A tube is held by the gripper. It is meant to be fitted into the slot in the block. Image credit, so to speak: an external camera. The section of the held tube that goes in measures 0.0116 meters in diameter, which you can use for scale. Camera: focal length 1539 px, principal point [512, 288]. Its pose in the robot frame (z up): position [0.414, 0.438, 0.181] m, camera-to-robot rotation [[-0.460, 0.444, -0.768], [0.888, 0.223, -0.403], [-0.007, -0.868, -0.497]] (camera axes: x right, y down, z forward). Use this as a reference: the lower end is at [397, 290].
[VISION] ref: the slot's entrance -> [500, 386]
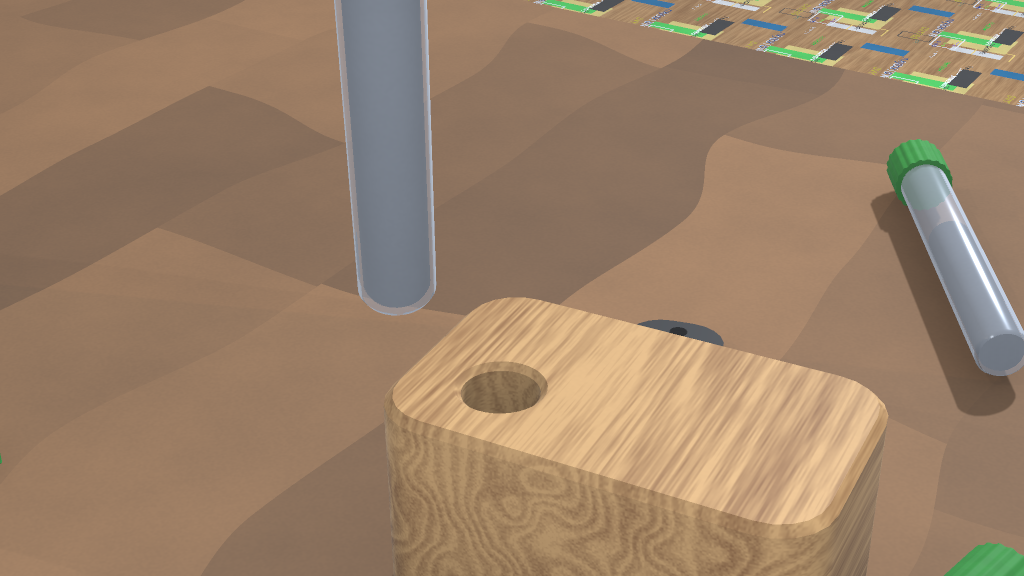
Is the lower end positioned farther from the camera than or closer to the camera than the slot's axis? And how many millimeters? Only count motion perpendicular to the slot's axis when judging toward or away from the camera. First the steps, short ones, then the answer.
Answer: Lower end at [397, 290], slot at [500, 386]
Gap along the axis ≈ 23.8 mm
Pushed straight in, it lands at [404, 423]
Its miss has a component of 32.9 px closer to the camera
Scale that way ≈ 3.54 px/mm
Offset = 32.9 / 3.54 = 9.3 mm
So: Closer, 9.3 mm
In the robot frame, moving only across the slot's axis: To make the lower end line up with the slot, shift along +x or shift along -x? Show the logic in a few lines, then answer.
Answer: Move right ≈ 15.5 mm, along [-0.51, 0.86, 0.00]
Move farther from the camera ≈ 9.3 mm, along [-0.86, -0.51, 0.00]
x: 15.5 × -0.51 + 9.3 × -0.86 = -15.9 mm
So: -x
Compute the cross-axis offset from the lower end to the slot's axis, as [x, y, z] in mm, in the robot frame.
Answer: [-15.8, 8.7, 0.0]
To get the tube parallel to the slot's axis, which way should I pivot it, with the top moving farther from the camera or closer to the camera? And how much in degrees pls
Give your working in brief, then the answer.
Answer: If it were straight, the tube would be seen about 60° from end-on
It's seen about 46° from end-on
Its top leans 60 - 46 = 14° closer to the camera, so its lower end points farther from the camera
So: Farther, 14°
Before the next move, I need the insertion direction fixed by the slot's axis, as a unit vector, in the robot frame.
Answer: [0.00, 0.00, -1.00]
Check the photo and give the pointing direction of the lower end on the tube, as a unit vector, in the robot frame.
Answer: [-0.21, -0.13, -0.97]
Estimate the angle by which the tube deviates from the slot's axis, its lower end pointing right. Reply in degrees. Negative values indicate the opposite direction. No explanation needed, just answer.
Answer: 0
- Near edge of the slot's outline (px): [502, 409]
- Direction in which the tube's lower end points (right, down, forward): [-0.01, 0.72, 0.70]
